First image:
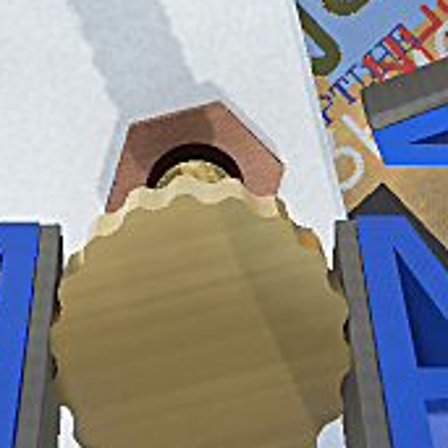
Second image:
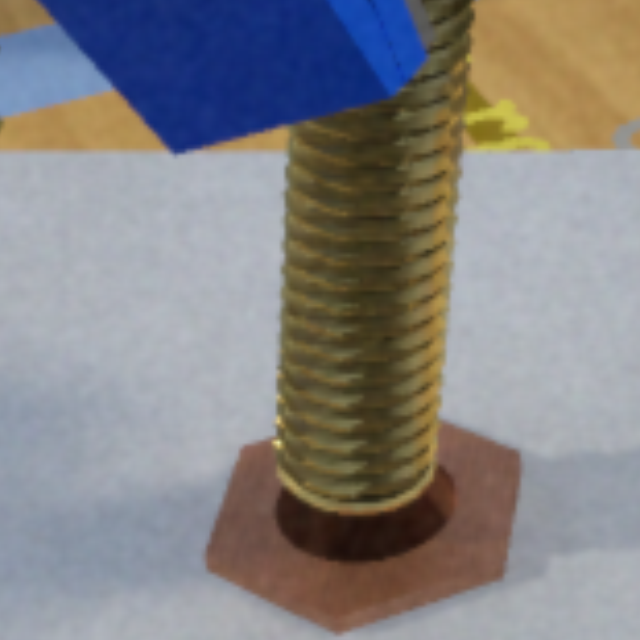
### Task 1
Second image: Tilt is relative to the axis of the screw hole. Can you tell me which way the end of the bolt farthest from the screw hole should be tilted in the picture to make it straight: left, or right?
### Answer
Left

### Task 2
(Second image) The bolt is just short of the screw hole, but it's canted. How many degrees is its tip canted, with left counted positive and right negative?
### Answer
+9°
